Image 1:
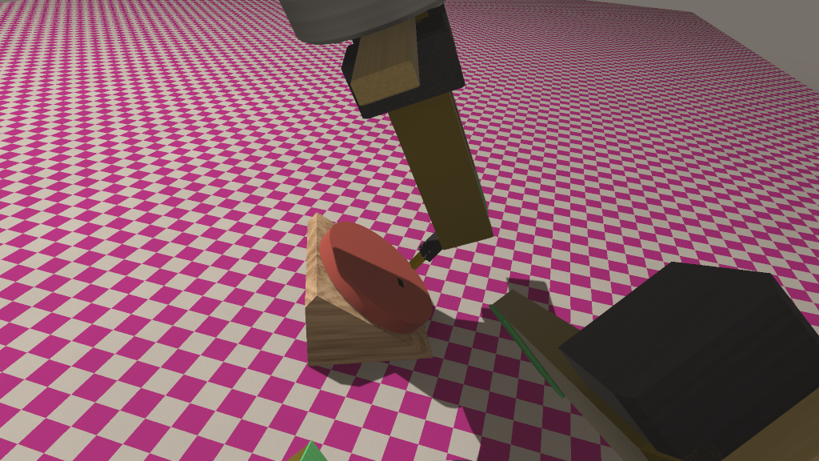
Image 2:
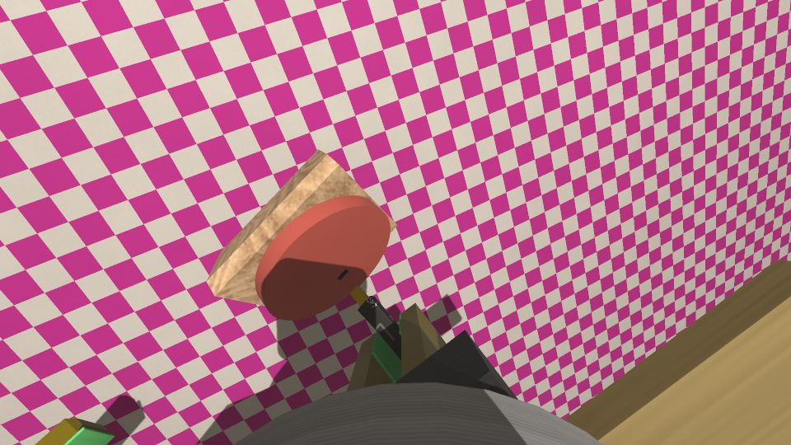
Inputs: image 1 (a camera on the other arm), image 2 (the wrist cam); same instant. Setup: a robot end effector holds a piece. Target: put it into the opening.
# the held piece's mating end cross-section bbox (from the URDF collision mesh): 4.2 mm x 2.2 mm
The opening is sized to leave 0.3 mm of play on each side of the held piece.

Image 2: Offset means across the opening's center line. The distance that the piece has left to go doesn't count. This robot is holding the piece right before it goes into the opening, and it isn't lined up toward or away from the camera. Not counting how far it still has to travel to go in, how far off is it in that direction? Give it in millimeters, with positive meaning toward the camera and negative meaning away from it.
+1.9 mm
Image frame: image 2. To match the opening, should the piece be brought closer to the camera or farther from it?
Farther
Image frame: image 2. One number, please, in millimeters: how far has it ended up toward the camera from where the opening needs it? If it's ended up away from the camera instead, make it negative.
+1.9 mm
